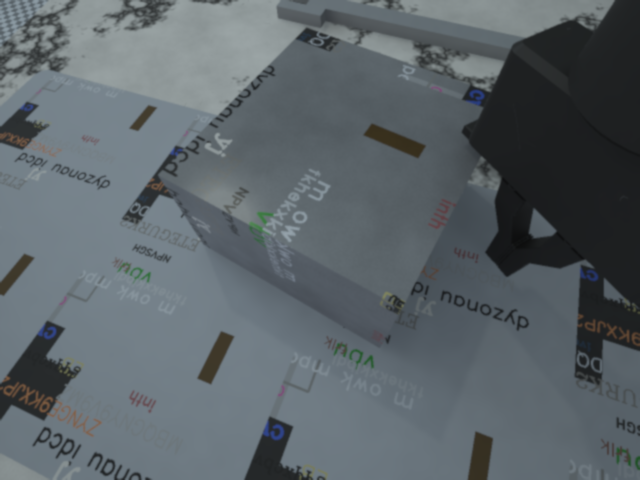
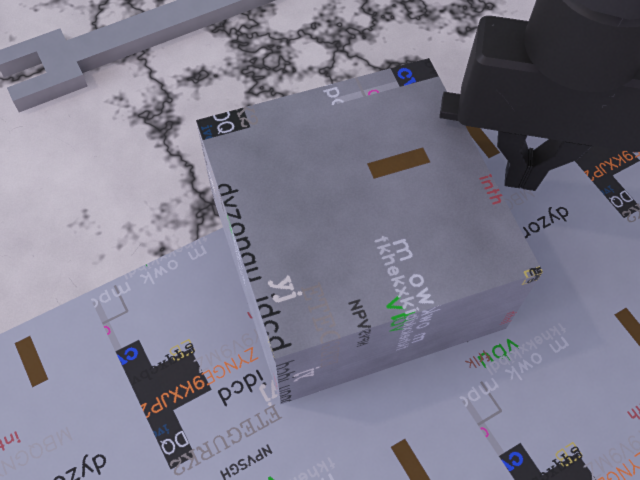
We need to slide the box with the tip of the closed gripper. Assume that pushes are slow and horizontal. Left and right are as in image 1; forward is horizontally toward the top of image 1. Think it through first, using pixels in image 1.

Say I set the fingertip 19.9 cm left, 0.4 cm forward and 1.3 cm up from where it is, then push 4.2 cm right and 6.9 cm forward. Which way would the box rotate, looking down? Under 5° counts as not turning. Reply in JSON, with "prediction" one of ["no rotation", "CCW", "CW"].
Center of mass: (341, 179)
Path: (169, 246) to (251, 154)
Looking along the push, its line passes 6.2 cm left of the center of mass.
Pushing on the left turns it clockwise.
Answer: {"prediction": "CW"}
